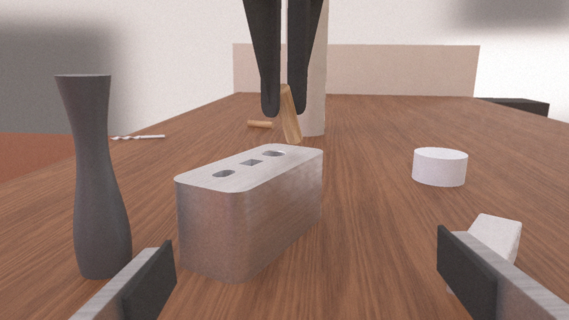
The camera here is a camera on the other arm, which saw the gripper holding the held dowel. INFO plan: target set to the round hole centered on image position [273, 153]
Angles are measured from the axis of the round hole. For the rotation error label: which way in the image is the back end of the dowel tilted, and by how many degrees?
Left, 13°

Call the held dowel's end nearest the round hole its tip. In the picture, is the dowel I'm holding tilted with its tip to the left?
No

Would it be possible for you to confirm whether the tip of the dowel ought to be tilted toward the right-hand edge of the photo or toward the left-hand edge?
It ought to be tilted toward the left-hand edge.

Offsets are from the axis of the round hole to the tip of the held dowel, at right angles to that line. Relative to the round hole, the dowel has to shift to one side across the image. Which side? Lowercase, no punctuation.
left

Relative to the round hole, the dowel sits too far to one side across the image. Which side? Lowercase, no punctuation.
right

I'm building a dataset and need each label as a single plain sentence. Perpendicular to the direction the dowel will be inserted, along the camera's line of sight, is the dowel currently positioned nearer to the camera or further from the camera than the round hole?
It is positioned further from the camera.

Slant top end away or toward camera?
away
